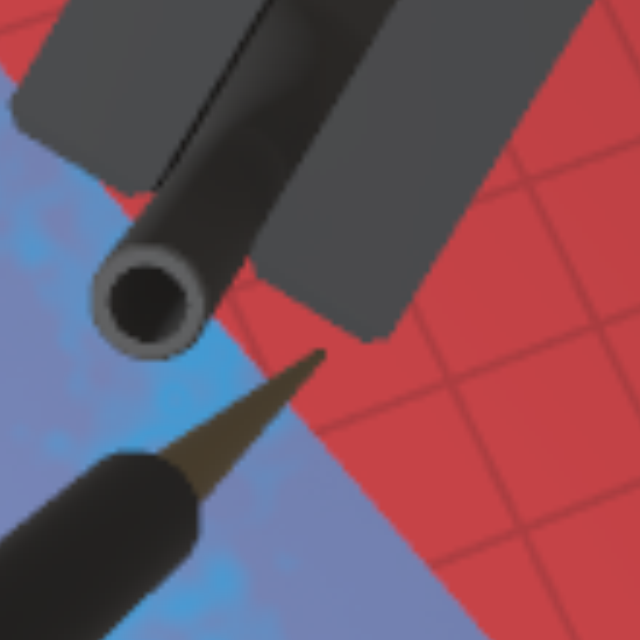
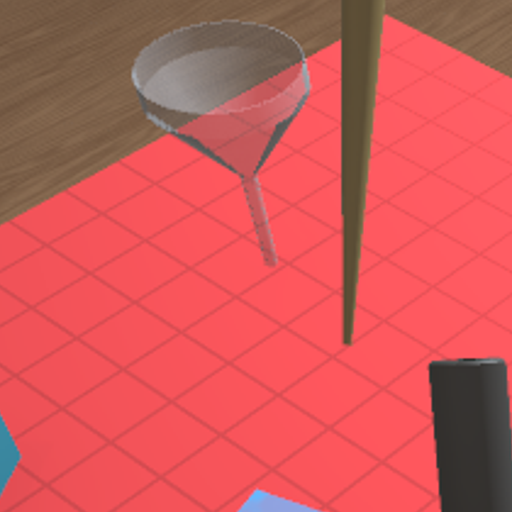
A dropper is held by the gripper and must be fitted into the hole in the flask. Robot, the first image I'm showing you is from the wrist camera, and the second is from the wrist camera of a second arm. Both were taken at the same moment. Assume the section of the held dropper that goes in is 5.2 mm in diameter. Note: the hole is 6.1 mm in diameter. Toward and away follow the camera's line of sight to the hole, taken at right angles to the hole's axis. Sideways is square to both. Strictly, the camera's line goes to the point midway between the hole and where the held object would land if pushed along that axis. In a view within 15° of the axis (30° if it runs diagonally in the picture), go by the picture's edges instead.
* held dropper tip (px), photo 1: (319, 354)
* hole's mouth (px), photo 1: (148, 304)
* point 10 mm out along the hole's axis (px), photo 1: (124, 338)
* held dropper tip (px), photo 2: (347, 345)
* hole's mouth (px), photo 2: (467, 359)
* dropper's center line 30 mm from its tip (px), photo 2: (359, 78)
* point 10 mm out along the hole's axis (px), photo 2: (460, 274)
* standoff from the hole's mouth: 2.4 mm
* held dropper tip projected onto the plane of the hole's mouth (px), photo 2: (349, 365)
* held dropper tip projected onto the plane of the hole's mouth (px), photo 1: (323, 346)
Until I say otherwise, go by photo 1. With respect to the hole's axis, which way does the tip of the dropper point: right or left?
right
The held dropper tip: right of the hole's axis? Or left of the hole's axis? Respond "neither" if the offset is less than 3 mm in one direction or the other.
right
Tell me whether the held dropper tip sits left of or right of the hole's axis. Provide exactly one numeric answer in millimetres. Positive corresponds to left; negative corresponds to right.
-13.0
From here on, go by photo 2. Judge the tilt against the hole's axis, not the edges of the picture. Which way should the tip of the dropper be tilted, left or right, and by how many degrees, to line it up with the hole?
Right, 8 degrees
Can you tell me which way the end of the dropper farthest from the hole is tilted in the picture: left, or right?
Right
